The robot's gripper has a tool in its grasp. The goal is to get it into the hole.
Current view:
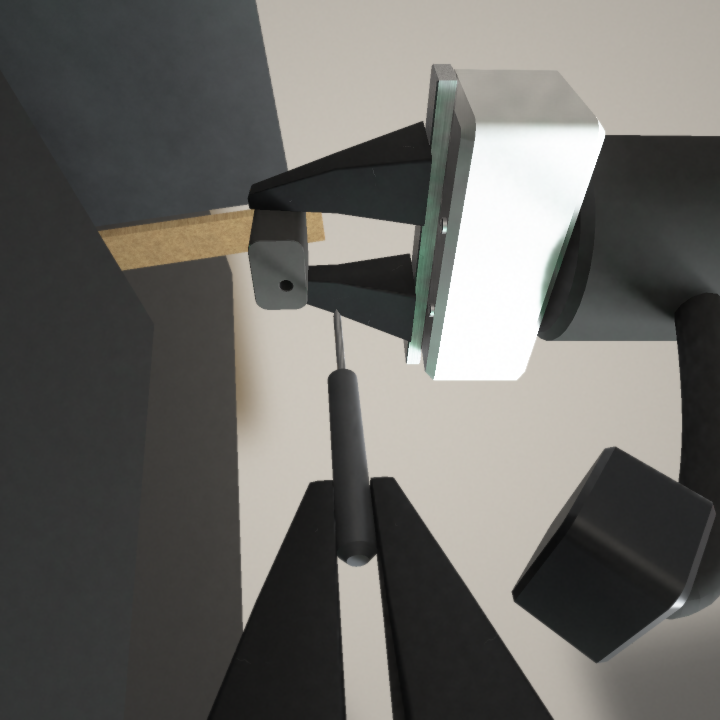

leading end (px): x=336, y=309
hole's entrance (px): x=285, y=285
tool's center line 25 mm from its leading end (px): x=340, y=355
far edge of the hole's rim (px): x=286, y=291
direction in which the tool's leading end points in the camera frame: [-0.08, -0.64, 0.76]
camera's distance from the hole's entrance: 18.0 cm
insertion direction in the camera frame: [-0.05, -0.71, 0.70]
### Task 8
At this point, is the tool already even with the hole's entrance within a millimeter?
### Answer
yes
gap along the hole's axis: 0.2 mm
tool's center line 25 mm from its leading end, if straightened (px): x=338, y=361
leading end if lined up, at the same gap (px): x=285, y=286
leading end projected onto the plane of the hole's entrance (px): x=336, y=309
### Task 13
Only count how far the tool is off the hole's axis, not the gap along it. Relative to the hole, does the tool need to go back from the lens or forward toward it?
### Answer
Forward toward the lens, 9.6 mm.
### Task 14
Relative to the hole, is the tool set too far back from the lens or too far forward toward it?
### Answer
Too far back from the lens, 9.6 mm.
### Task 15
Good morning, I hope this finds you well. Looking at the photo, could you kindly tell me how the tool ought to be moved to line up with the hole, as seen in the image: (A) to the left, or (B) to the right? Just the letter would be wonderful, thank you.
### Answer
A
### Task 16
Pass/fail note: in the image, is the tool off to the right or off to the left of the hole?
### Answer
Off to the right
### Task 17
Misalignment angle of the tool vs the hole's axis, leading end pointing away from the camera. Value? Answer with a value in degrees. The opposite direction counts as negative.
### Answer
6
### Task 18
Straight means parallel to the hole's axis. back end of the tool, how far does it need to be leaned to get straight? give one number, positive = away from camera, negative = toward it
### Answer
+6°
